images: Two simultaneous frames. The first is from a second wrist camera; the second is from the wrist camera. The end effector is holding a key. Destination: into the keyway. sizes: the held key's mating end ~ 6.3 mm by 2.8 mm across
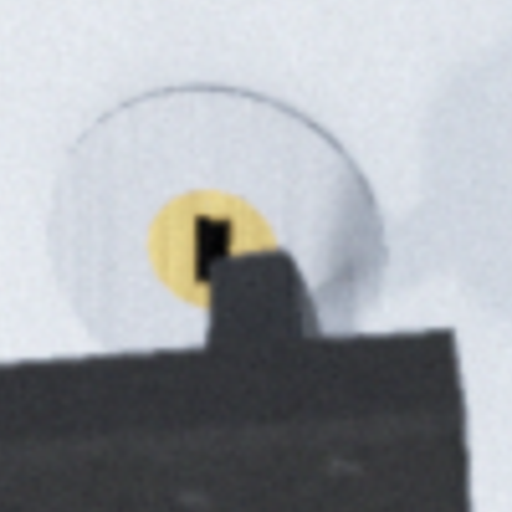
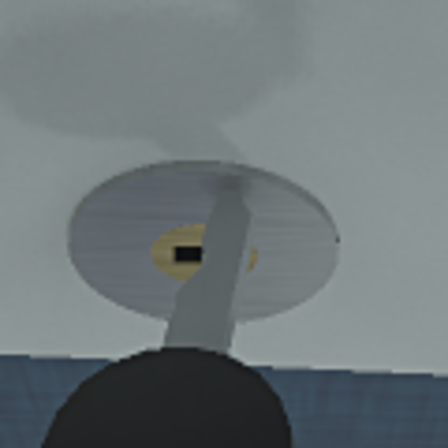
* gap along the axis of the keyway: 0 mm
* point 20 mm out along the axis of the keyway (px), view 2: [200, 410]
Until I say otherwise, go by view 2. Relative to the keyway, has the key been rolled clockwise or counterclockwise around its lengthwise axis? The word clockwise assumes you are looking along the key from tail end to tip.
counterclockwise
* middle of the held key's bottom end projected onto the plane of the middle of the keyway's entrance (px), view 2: [230, 195]
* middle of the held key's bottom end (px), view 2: [230, 198]
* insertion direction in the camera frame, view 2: [-0.01, -0.93, 0.38]
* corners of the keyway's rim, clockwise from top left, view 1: [194, 214], [232, 218], [231, 286], [193, 282]
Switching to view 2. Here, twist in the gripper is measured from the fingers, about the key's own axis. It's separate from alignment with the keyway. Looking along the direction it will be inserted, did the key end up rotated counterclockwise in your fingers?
Yes
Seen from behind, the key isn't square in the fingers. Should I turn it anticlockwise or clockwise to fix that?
clockwise
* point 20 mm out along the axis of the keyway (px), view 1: [162, 358]
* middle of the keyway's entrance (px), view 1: [212, 250]
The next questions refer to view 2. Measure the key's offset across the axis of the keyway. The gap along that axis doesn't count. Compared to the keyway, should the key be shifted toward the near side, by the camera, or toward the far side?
Toward the far side, 12 mm.
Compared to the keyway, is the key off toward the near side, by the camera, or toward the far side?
Toward the near side, 12 mm.
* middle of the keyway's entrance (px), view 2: [204, 255]
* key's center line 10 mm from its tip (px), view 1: [322, 323]
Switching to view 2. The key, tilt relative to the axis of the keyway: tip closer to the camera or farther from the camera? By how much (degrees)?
farther, 1 degree
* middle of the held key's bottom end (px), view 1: [339, 289]
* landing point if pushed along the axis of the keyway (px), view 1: [339, 287]
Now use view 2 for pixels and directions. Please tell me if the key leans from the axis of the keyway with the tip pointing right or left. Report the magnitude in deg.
right, 10 degrees
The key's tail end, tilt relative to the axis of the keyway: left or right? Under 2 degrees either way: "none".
left
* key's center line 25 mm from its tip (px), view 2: [183, 400]
